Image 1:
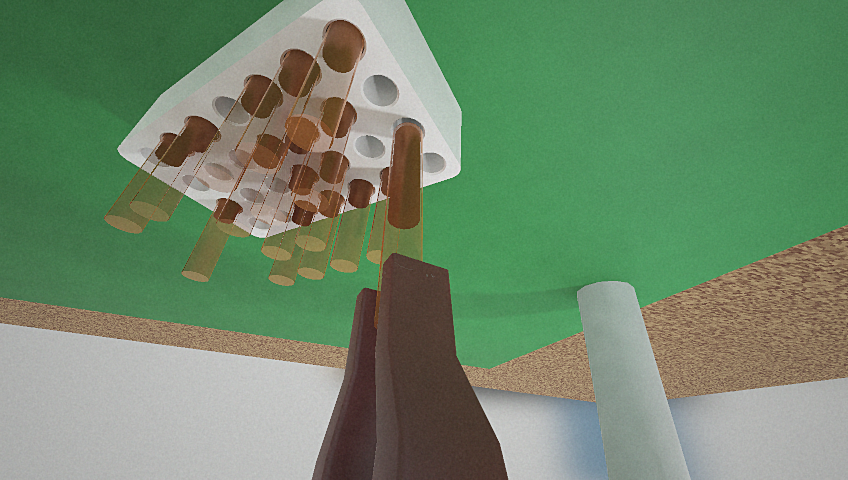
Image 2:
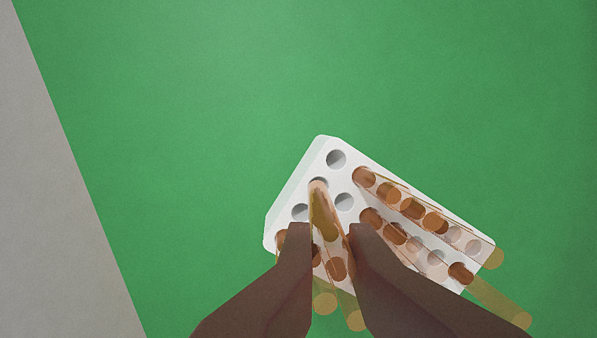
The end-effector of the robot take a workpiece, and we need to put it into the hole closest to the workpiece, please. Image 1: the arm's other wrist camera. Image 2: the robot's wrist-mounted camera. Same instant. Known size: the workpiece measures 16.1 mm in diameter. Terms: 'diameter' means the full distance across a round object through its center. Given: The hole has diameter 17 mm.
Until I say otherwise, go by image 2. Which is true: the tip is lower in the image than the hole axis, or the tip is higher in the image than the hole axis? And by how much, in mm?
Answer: Lower, 1 mm
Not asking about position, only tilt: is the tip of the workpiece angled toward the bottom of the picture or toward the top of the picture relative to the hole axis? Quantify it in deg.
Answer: Down, 0.8°
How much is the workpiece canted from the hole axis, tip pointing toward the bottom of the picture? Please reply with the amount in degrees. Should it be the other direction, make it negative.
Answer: 0.8
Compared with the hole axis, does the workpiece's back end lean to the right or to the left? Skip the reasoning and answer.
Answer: Left
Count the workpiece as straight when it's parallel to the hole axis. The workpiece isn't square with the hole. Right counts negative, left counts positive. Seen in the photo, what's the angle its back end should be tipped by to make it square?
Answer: -7.0°
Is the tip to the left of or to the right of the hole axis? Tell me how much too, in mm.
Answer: Left, 2 mm
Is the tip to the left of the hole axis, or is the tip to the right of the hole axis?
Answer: Left
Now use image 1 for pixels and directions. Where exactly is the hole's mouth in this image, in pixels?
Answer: (407, 132)
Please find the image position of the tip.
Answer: (408, 134)
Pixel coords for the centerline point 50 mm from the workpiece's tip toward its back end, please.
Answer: (404, 201)
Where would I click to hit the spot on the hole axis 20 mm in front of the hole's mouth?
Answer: (404, 157)
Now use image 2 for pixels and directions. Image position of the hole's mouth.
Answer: (318, 187)
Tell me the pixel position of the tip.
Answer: (317, 189)
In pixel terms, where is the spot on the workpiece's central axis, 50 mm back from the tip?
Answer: (321, 211)
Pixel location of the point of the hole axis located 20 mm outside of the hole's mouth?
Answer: (323, 194)
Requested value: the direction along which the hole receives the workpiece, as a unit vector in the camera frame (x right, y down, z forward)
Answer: [-0.10, -0.18, 0.98]
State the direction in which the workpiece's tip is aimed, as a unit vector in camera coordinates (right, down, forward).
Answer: [0.02, -0.17, 0.99]
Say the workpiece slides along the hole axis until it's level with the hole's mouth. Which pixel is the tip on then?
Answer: (316, 187)
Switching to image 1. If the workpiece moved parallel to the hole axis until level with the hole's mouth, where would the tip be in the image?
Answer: (408, 128)
